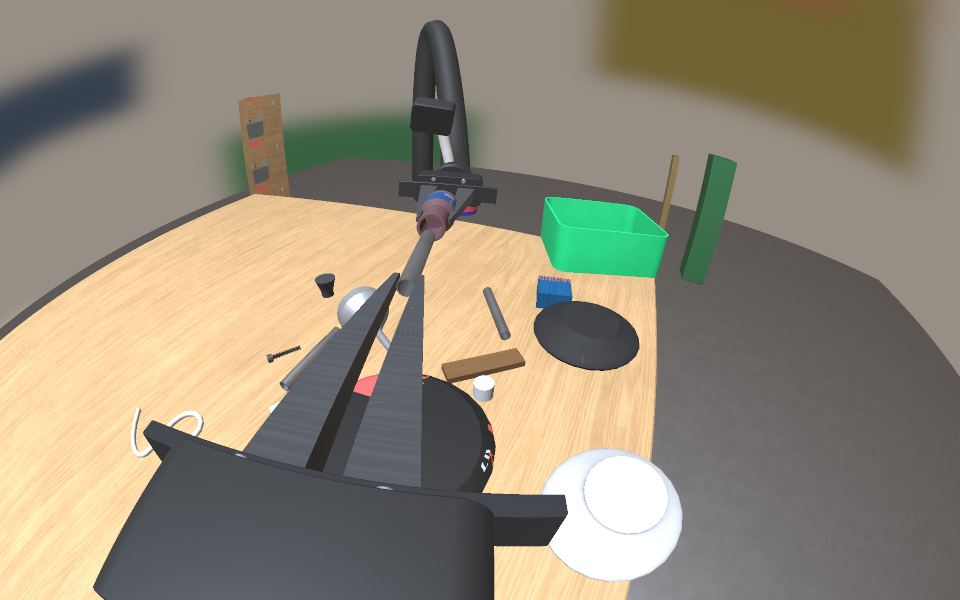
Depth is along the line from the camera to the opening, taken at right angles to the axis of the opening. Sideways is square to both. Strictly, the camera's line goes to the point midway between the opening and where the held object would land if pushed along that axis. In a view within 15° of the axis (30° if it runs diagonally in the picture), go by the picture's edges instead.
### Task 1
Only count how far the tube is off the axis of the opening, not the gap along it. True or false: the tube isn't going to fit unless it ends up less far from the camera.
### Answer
False
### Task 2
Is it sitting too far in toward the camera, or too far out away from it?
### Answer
Too far in toward the camera
